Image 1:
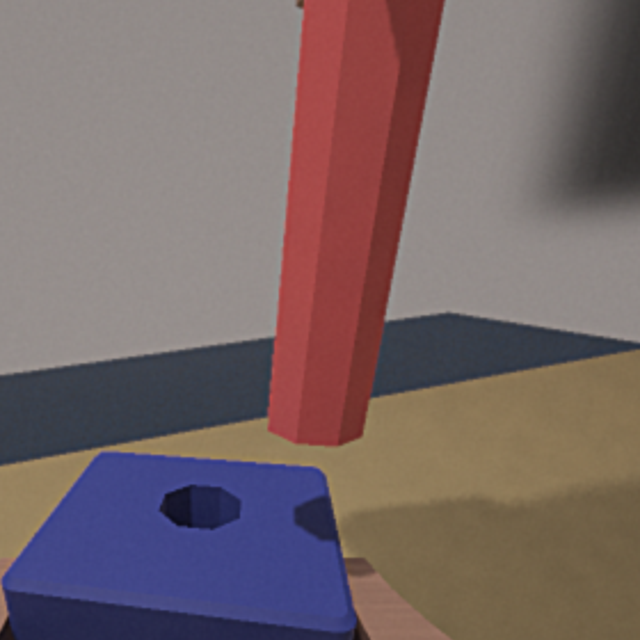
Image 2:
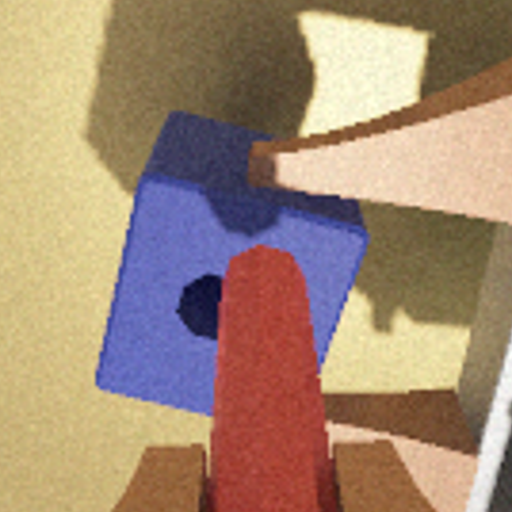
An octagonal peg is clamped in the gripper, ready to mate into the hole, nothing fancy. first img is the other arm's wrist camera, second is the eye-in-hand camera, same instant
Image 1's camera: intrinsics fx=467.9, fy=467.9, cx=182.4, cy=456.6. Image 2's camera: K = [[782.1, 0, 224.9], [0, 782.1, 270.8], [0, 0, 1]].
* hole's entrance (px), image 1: (200, 505)
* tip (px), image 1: (313, 426)
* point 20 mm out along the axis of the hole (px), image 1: (202, 401)
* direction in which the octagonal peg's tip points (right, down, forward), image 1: [0.00, 0.89, 0.46]
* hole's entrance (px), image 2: (214, 308)
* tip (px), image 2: (263, 282)
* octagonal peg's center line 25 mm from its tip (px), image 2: (266, 361)
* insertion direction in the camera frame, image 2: [0.04, -0.43, 0.90]
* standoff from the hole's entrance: 19.0 mm
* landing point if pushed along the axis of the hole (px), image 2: (263, 238)
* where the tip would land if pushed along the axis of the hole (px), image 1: (299, 531)
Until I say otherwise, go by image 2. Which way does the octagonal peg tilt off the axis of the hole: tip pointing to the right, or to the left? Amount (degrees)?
1° left
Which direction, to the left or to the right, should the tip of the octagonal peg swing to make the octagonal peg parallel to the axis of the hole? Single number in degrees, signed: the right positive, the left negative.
1
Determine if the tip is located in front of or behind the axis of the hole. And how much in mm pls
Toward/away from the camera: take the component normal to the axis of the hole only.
15.9 mm in front
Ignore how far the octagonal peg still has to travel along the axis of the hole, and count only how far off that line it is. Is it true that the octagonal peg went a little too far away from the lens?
No
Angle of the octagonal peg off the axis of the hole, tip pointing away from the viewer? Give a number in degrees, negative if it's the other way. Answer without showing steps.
0
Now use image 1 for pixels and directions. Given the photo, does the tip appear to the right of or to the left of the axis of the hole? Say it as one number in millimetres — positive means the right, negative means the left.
17.3
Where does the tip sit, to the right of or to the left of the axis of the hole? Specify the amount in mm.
17.3 mm right
